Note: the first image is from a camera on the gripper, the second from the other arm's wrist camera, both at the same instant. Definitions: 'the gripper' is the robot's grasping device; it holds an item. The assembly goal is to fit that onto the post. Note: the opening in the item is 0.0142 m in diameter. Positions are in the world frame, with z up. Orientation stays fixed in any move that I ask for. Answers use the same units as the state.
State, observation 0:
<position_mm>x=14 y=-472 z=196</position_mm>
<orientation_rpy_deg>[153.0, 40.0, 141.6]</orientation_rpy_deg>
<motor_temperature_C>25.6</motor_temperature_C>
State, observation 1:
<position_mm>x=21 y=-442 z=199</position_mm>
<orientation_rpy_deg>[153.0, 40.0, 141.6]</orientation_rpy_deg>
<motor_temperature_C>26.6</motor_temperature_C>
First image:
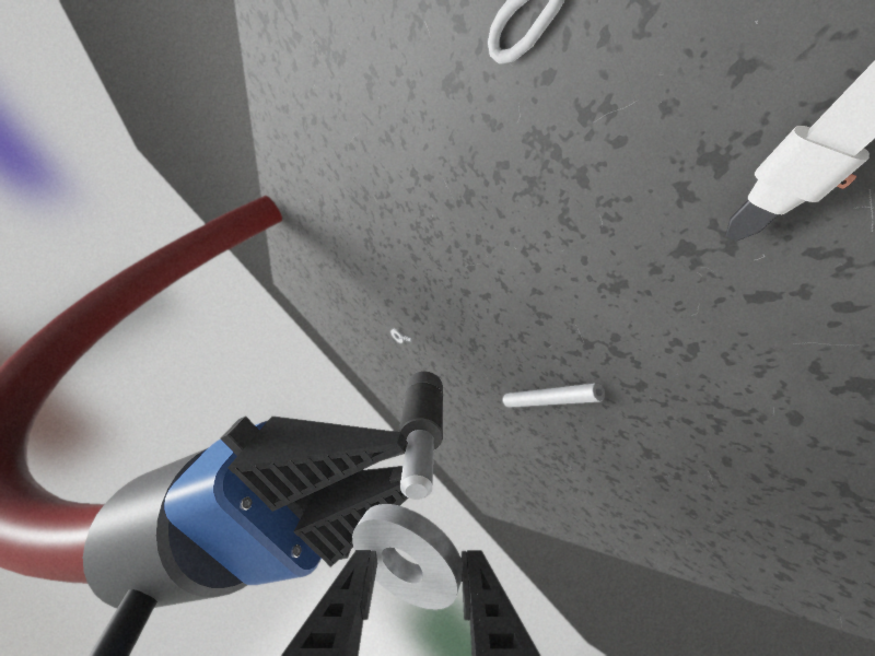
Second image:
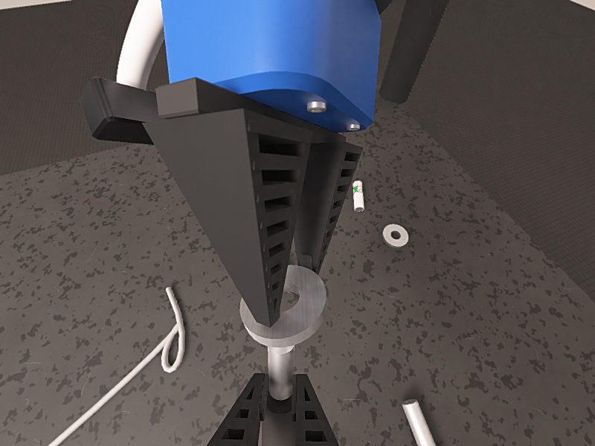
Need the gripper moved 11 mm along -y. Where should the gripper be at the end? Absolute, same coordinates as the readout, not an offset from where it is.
x=21 y=-453 z=199
